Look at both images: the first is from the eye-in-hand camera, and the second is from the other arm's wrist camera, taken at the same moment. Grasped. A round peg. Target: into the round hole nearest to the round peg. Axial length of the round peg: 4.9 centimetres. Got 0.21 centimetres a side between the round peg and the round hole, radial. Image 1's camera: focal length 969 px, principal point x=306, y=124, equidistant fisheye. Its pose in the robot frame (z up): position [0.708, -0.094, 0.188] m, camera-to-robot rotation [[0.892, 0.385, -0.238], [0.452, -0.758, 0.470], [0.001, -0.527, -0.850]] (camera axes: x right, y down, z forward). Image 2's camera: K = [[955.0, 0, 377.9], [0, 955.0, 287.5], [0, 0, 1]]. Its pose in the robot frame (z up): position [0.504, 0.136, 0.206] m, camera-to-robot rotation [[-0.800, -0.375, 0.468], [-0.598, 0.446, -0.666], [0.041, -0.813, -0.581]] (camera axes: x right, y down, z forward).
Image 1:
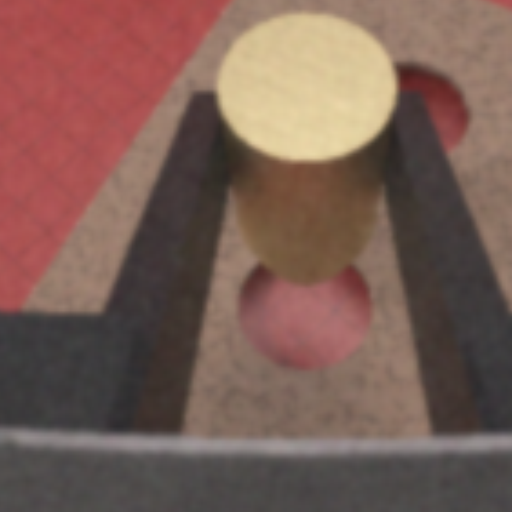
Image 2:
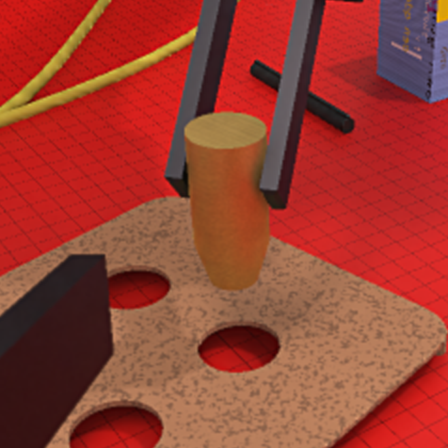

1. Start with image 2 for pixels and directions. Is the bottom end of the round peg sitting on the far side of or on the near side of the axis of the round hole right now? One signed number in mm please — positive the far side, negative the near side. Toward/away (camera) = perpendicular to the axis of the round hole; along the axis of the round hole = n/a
0
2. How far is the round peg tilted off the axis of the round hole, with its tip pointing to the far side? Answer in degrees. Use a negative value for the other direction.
0
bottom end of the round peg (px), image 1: x=306, y=246
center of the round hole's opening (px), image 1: x=305, y=305
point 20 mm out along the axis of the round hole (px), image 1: x=305, y=264
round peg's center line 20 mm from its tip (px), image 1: x=306, y=191
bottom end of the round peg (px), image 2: x=234, y=276
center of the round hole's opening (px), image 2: x=239, y=345
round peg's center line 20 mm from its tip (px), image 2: x=230, y=220
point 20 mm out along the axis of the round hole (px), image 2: x=236, y=295
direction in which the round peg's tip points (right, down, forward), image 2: [-0.04, 0.81, 0.58]
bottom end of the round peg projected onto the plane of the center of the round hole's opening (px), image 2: x=238, y=346
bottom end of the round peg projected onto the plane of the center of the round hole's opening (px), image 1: x=306, y=304
